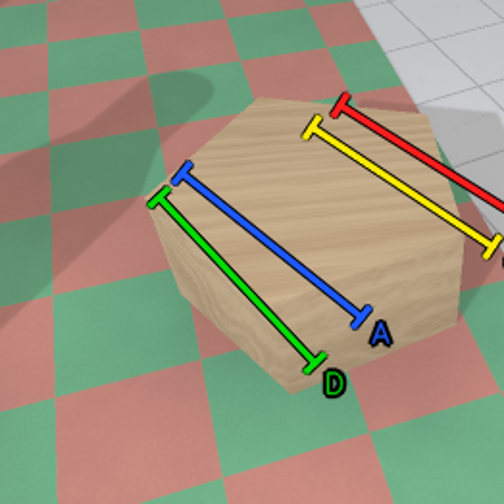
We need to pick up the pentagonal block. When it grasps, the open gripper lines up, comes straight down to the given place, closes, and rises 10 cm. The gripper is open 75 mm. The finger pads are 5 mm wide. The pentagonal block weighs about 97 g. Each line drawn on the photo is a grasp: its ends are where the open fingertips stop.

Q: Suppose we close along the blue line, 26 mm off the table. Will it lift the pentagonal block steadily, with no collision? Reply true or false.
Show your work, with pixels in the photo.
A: Open fingertips: (182, 173) and (361, 317)
Way in: clear.
The fingers overlap it by 11 mm from their tips.
Width at the pads: 62 mm
Once gripped, the pads press on it about 20° from head-on.
Weight: about 97 g
Center of mass: (321, 231), 17 mm horizontally from the middle of where it's gripped
The pads can hold that.
Answer: true
